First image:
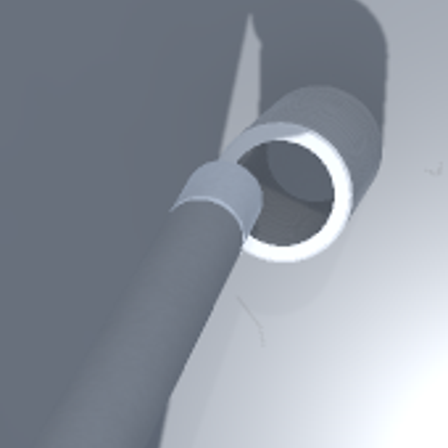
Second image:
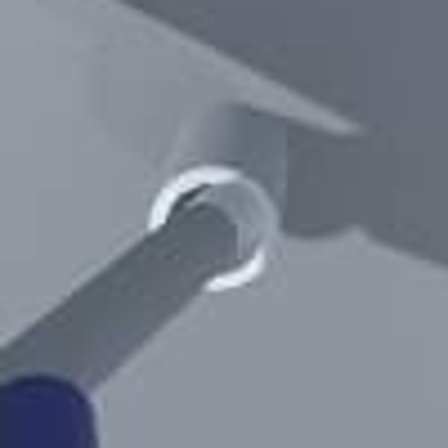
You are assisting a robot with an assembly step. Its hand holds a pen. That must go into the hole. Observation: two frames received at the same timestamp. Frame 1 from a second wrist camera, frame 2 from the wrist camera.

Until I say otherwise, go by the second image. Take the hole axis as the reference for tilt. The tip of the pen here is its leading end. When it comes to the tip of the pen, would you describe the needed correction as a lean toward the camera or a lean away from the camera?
Toward
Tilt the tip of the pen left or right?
Left
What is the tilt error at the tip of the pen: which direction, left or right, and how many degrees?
Right, 12°
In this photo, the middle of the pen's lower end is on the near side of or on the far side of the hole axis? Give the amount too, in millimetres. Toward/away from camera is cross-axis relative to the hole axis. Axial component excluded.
near side, 5.2 mm
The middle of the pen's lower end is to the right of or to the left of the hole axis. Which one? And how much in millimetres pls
right, 1.7 mm
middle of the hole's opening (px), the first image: (281, 193)
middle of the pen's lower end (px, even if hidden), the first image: (226, 192)
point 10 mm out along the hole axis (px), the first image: (266, 210)
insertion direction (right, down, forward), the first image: [0.03, -0.19, 0.98]
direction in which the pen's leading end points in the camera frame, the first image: [0.06, -0.40, 0.92]
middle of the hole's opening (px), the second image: (213, 230)
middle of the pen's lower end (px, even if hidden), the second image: (230, 214)
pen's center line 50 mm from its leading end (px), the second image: (102, 324)
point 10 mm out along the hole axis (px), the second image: (207, 256)
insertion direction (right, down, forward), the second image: [0.18, -0.37, 0.91]
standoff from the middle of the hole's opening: 7.2 mm
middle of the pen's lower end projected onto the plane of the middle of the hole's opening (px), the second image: (234, 197)
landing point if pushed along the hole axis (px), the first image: (237, 181)
